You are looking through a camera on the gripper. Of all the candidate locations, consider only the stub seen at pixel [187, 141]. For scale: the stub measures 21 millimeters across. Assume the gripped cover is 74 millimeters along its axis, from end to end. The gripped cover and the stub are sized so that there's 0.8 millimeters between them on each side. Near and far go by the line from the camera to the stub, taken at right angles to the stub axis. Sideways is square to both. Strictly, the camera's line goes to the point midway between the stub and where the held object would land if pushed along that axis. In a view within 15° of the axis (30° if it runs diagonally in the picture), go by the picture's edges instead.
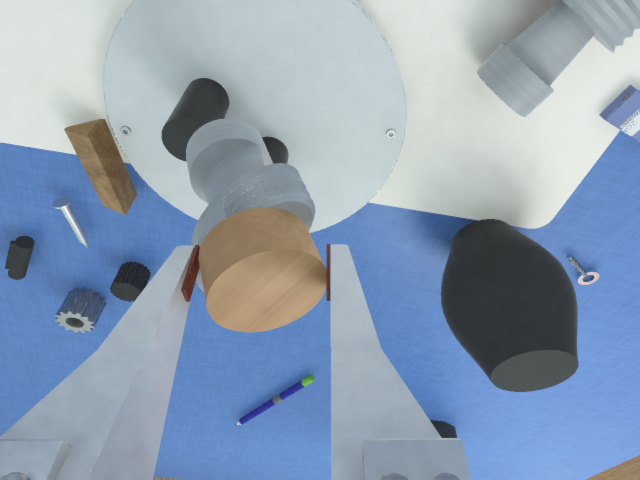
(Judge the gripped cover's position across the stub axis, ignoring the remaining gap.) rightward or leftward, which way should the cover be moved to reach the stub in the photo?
leftward
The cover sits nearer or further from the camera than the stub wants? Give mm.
Nearer, 9.3 mm.
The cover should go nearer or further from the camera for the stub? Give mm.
Further, 9.3 mm.
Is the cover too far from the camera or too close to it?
Too close to the camera, by 9.3 mm.
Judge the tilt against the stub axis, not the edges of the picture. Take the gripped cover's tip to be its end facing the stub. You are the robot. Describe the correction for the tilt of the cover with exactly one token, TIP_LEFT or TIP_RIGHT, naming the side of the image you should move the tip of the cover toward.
TIP_RIGHT
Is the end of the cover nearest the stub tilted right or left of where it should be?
left
